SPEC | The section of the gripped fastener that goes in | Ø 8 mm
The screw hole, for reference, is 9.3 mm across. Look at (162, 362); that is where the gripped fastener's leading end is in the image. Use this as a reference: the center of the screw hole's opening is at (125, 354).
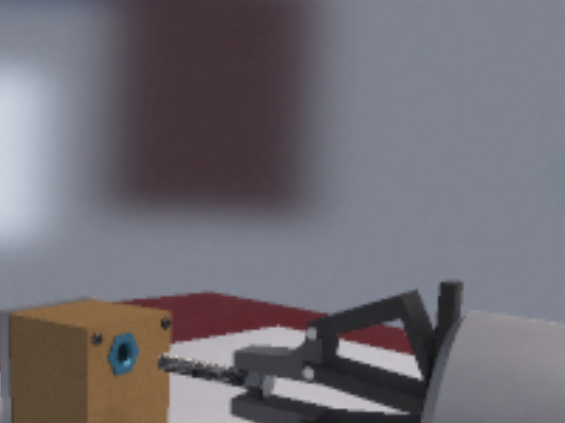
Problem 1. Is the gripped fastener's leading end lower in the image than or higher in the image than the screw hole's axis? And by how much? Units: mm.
higher, 0.1 mm
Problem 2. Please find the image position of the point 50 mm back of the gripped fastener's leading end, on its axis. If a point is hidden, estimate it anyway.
(258, 381)
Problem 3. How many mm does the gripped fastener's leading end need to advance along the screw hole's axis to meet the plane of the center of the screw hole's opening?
21.7 mm
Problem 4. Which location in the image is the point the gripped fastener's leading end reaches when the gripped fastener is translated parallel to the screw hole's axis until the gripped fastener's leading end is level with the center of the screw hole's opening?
(125, 354)
